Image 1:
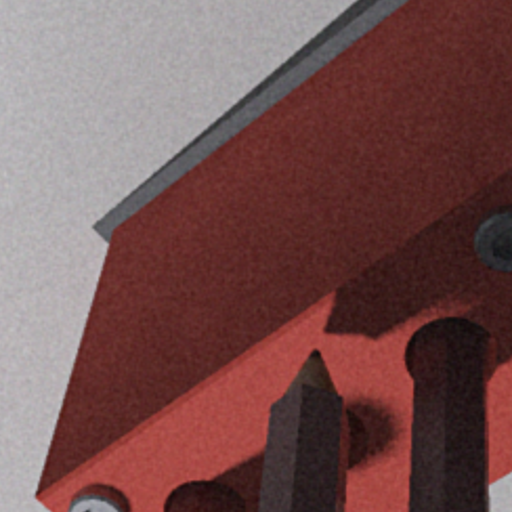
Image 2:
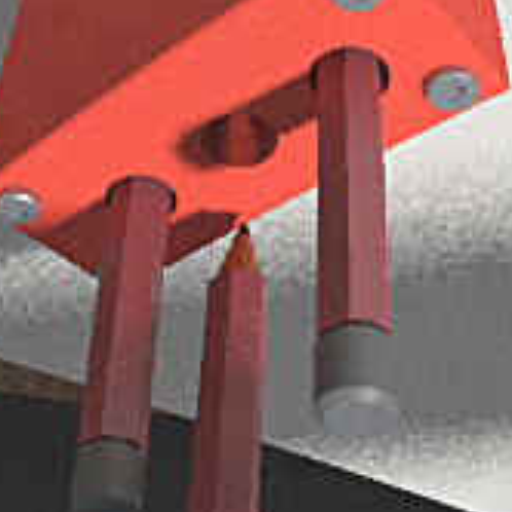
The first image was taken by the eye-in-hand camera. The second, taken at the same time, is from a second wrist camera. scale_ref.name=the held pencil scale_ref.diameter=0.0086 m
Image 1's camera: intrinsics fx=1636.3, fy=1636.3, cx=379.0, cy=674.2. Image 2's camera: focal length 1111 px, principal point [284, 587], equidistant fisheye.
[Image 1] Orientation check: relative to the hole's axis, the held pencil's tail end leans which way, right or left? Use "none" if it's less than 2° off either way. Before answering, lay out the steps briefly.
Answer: Leading end at [315, 352]
20 mm back along its center line: [305, 469]
If it were straight, that would be at [302, 468]
The difference has a component of 3.5 px right
At about 10.2 px/mm, that's 3.5 / 10.2 = 0.3 mm
Its tail end leans asin(0.3 / 20) = 1° that way, so its leading end points left
Final answer: none

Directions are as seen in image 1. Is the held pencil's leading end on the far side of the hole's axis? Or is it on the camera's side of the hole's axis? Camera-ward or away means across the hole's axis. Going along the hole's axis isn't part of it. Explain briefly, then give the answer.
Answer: Image 1: leading end at [315, 352], hole at [323, 439]
Image 2: leading end at [243, 224], hole at [238, 140]
Let g be the gap along the axis, d the offset away from image 1's camera, and s the offset to the right in image 1
s ≈ -1.9 mm
In image 1 it looks -9.1 mm out along the axis: 0.61 g + 0.8 d + 0.01 s = -9.1
In image 2 it looks 11.9 mm out along the axis: 0.69 g - 0.72 d - 0.02 s = 11.9
Solving: g = 3.0 mm, d = -13.6 mm
Final answer: Camera's side
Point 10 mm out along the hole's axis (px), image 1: [317, 494]
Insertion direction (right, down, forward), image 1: [0.04, -0.71, 0.70]
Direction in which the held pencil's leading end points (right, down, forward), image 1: [0.02, -0.71, 0.70]
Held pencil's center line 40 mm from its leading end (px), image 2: [225, 470]
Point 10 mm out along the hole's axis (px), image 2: [235, 194]
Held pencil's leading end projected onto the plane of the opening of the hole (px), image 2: [244, 209]
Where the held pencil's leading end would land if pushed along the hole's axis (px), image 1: [317, 336]

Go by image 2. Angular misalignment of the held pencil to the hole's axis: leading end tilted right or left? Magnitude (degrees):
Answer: Right, 1°
